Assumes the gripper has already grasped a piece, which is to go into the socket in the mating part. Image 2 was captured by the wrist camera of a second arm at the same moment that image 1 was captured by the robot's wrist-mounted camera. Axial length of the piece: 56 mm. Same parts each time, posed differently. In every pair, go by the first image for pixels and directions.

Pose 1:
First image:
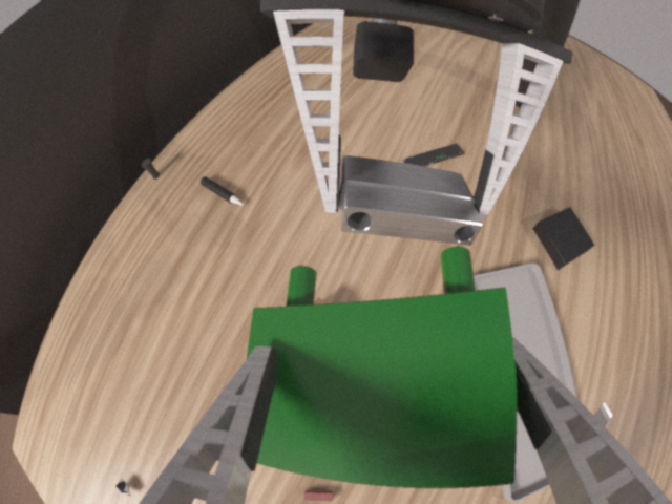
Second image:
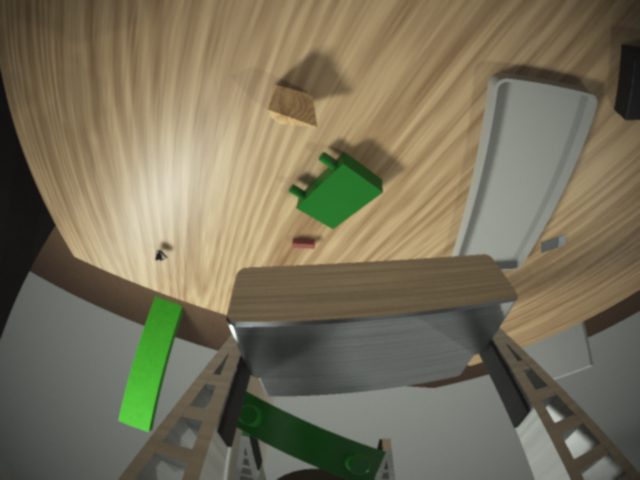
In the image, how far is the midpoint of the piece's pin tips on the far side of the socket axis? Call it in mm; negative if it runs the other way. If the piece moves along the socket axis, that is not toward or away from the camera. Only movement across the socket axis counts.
-19.7
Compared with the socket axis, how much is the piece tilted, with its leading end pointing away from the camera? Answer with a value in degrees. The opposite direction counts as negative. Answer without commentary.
-14
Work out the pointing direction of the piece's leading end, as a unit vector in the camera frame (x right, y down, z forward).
[0.05, -0.90, 0.44]

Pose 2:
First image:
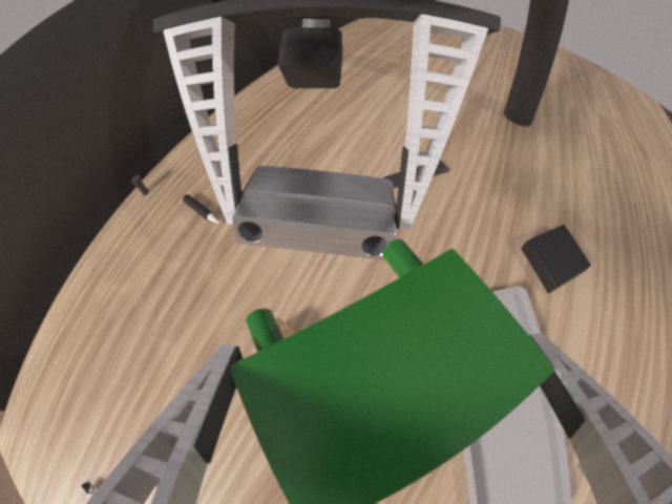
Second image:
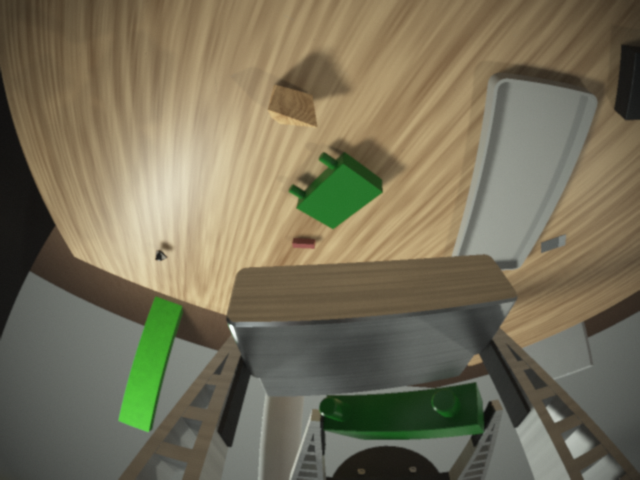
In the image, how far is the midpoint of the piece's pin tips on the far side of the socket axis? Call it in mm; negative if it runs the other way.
-4.0
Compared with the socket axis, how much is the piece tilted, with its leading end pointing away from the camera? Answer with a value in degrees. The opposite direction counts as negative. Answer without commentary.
-1
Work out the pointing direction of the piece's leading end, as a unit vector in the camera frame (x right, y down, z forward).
[-0.47, -0.69, 0.55]
